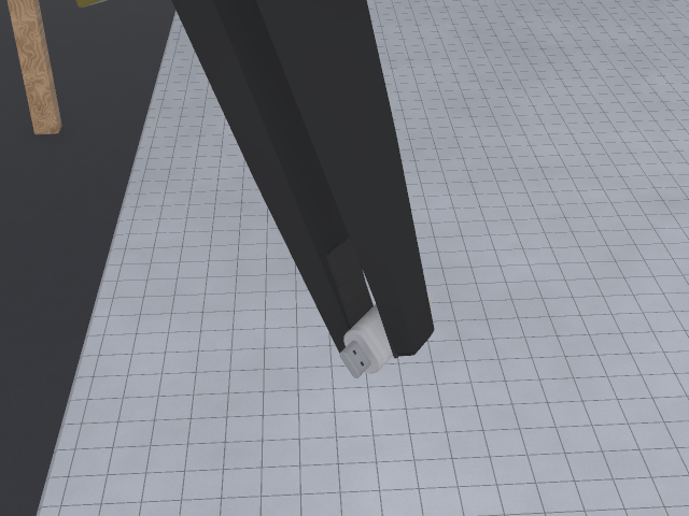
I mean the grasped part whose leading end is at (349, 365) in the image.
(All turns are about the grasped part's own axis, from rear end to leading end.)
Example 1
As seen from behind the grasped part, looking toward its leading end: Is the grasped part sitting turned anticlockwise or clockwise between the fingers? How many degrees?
clockwise, 18°
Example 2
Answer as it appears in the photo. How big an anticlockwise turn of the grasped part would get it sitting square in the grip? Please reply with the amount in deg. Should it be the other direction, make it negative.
-18
